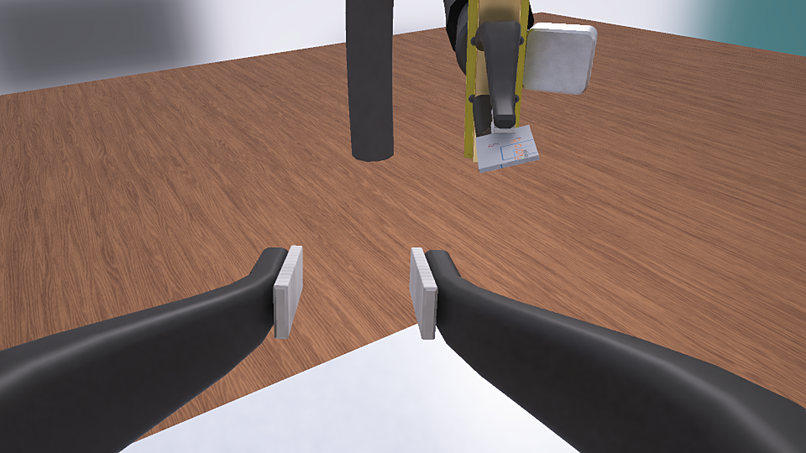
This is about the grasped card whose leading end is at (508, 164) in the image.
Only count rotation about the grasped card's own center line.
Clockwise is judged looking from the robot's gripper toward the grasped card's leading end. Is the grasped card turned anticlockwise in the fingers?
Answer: No
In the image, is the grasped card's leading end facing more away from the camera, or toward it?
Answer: Toward
